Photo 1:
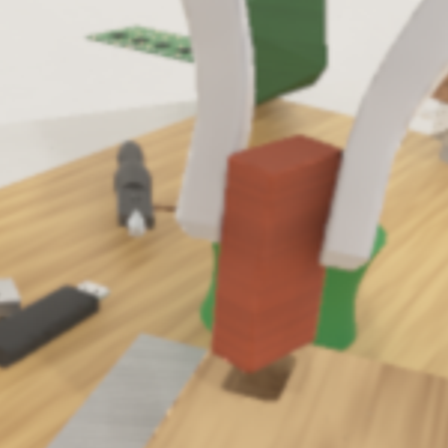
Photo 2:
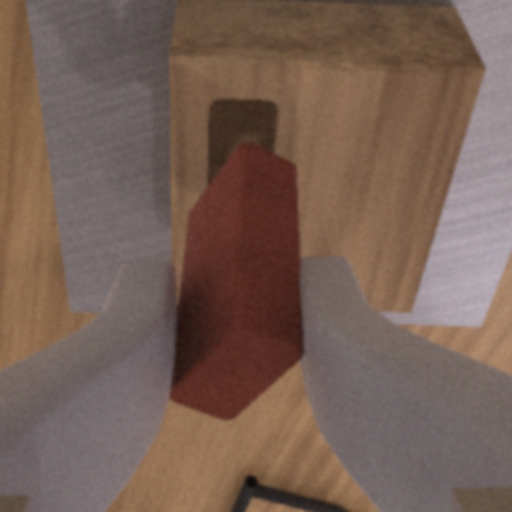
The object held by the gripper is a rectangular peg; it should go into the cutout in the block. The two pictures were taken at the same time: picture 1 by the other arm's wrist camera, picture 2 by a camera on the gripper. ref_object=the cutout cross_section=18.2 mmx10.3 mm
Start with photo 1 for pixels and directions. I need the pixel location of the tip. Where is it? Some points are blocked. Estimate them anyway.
[263, 346]

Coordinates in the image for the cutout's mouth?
[260, 372]

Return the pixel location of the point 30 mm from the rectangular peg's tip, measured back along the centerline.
[284, 176]

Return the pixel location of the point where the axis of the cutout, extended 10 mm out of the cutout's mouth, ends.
[269, 321]

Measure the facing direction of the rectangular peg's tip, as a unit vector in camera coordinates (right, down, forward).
[-0.05, 0.84, 0.54]

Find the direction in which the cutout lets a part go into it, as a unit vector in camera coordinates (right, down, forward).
[-0.09, 0.85, 0.51]

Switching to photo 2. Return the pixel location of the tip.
[241, 191]

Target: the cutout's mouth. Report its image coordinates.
[241, 151]

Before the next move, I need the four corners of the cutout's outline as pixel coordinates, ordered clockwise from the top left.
[209, 97], [280, 100], [269, 199], [206, 197]

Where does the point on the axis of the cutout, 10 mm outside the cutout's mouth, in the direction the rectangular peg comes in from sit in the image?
[241, 191]

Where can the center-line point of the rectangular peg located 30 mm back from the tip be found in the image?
[234, 351]

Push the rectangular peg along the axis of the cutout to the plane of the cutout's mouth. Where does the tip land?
[240, 165]

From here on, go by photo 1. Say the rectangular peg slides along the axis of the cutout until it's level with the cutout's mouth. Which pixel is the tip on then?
[257, 379]

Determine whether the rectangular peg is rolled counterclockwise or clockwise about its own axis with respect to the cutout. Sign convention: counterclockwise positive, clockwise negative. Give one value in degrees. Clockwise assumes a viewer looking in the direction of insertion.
-28

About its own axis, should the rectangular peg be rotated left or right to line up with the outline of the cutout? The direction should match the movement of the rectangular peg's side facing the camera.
right

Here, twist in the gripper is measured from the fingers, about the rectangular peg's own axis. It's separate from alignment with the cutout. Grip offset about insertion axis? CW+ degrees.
+32°

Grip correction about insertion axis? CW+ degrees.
-32°

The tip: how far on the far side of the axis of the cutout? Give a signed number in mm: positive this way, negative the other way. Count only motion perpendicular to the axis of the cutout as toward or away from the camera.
-2.7

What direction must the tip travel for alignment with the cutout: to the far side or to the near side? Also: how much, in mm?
far side, 2.7 mm

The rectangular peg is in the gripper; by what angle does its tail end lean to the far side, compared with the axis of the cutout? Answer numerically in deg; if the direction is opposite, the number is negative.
-2

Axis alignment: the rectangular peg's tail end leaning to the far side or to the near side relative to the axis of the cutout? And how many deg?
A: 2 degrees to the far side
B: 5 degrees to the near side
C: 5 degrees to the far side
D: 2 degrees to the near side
D

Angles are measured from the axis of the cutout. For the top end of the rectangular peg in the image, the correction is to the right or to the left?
right

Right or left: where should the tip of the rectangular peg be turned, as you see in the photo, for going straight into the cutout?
left

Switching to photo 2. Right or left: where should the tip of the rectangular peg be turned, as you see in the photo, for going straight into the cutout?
left

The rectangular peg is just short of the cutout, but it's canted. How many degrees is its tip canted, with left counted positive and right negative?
-2°
